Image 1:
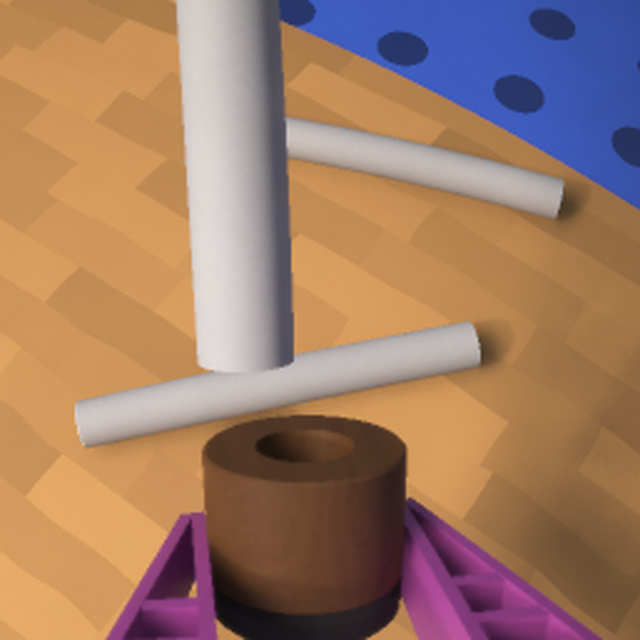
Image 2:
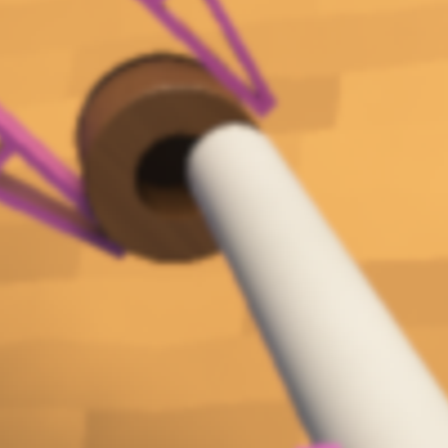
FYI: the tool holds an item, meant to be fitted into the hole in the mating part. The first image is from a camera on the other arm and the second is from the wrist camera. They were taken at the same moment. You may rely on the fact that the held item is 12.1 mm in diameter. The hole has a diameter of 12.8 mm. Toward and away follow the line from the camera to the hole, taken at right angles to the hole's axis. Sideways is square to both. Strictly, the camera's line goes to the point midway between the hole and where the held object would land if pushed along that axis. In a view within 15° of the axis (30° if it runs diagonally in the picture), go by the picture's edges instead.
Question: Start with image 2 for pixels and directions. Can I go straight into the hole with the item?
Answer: No. Move the item 7 mm to the left and 1 mm away from the viewer. Then push it straight in.
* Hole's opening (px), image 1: (304, 445)
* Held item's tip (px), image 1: (246, 360)
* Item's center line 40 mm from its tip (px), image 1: (229, 35)
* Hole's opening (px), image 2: (179, 176)
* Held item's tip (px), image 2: (234, 170)
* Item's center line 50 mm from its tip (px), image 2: (312, 307)
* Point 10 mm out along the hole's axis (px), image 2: (188, 197)
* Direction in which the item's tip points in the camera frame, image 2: [-0.15, -0.45, 0.88]
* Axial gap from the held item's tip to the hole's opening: 11 mm
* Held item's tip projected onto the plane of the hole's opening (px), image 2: (221, 148)
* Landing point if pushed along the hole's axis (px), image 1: (249, 444)
